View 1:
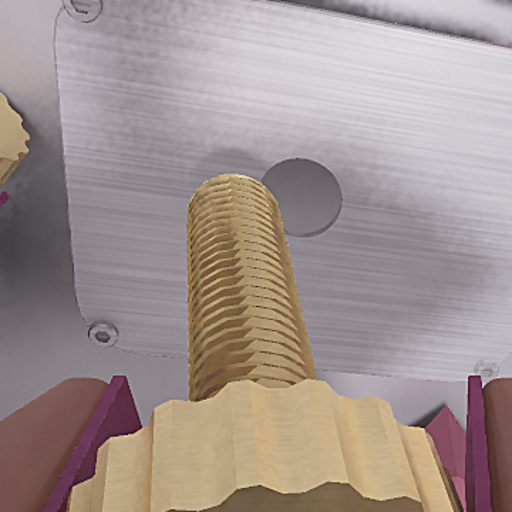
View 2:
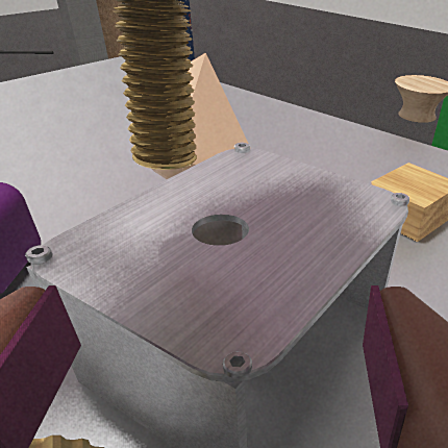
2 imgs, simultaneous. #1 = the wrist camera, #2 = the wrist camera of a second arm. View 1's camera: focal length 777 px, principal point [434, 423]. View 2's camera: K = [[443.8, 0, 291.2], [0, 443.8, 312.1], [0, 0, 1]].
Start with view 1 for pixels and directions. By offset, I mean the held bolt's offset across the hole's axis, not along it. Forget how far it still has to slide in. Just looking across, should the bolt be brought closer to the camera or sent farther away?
farther away
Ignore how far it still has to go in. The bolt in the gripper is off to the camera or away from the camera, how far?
To the camera, 6 mm.
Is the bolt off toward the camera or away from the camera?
toward the camera
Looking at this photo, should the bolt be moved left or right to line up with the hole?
It should be moved right.
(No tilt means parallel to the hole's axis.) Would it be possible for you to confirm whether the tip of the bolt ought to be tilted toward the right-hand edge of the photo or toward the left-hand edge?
It ought to be tilted toward the right-hand edge.
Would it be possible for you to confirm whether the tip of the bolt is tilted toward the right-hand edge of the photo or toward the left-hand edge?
It is tilted toward the left-hand edge.
